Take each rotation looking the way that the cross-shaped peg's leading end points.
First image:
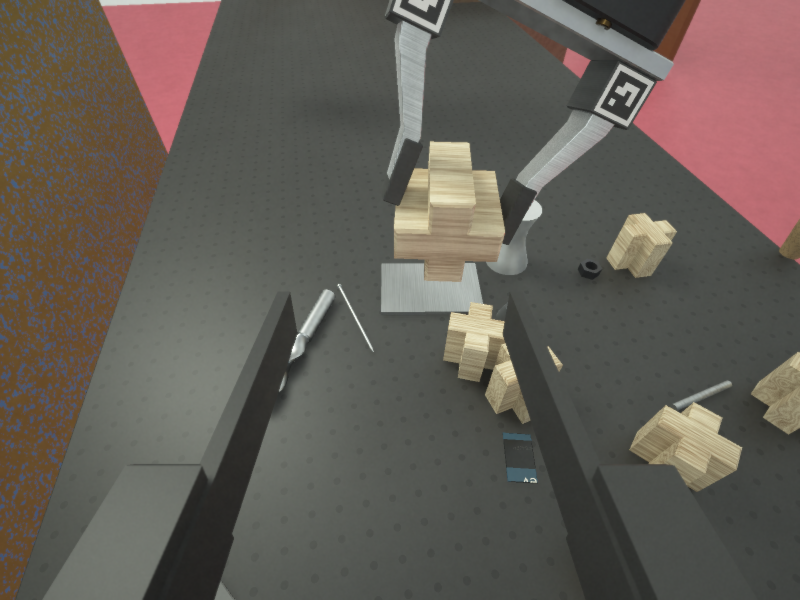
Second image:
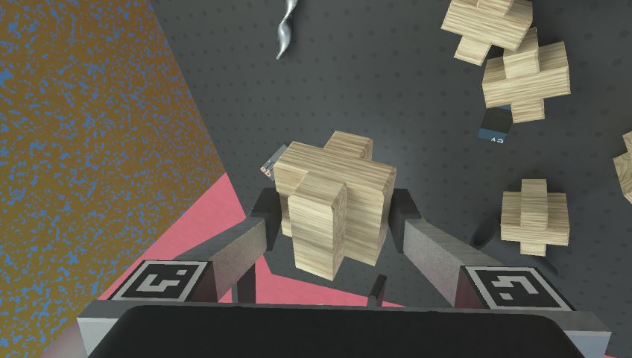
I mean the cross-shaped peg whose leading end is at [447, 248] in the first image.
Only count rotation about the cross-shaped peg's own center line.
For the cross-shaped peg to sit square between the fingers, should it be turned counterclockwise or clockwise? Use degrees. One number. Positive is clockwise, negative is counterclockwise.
-22.0
